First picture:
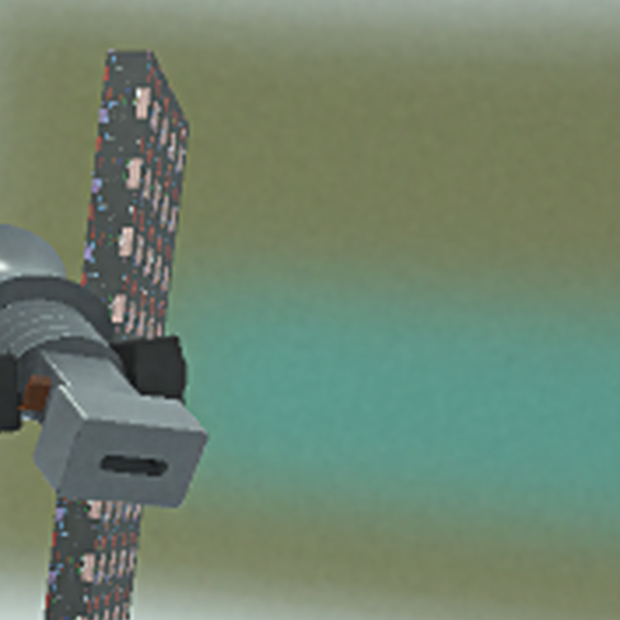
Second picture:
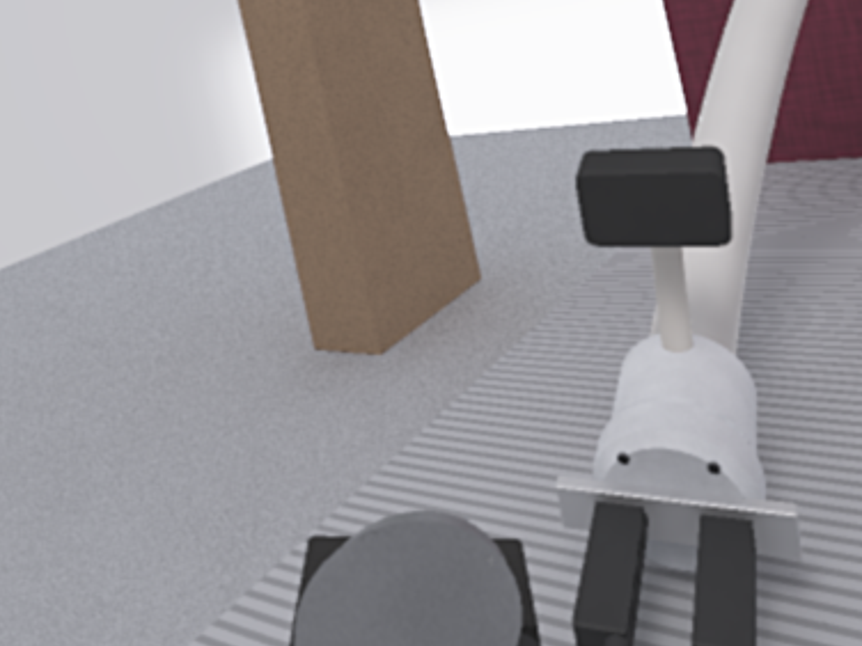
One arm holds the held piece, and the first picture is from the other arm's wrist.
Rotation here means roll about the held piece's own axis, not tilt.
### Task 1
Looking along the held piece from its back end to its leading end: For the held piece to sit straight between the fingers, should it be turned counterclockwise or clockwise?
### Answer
Clockwise

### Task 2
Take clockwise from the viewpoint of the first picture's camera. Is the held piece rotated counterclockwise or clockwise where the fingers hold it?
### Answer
Clockwise
